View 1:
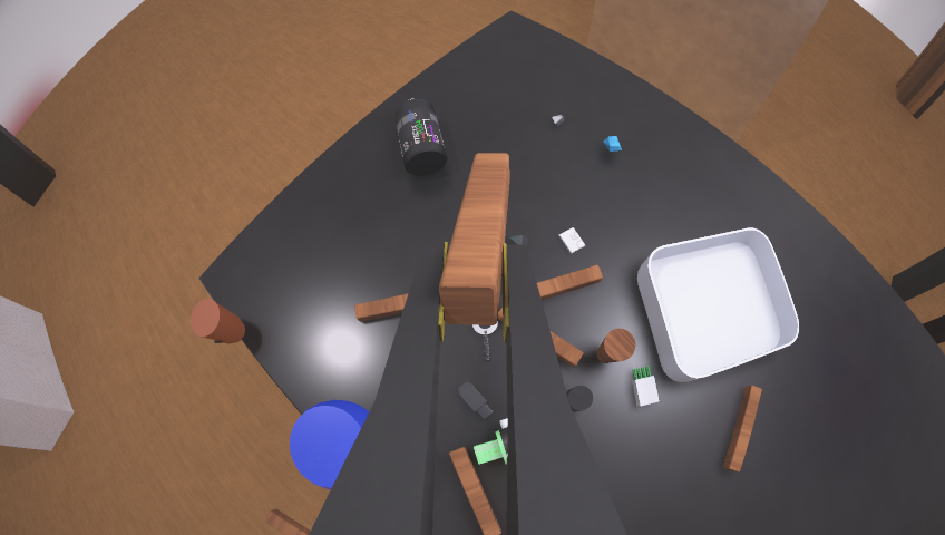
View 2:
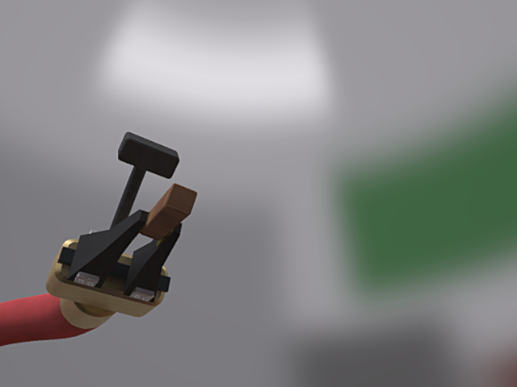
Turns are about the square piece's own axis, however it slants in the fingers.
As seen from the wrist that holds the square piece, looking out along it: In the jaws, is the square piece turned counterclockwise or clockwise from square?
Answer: Counterclockwise

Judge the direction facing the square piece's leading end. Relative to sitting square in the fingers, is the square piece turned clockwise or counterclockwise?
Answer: Clockwise

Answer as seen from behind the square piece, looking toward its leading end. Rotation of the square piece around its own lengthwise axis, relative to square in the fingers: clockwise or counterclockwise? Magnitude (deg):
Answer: Counterclockwise, 4°
